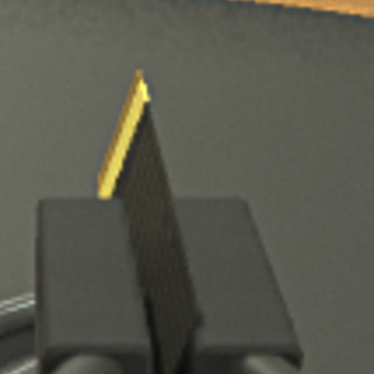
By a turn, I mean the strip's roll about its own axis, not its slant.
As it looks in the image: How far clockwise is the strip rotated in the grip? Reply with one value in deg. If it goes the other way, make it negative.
16
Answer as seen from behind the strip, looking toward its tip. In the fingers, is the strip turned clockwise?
Yes
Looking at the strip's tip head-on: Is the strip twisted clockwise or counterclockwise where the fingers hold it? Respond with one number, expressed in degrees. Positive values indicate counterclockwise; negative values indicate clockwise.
16
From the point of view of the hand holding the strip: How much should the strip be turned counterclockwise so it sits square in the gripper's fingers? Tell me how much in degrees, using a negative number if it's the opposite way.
16
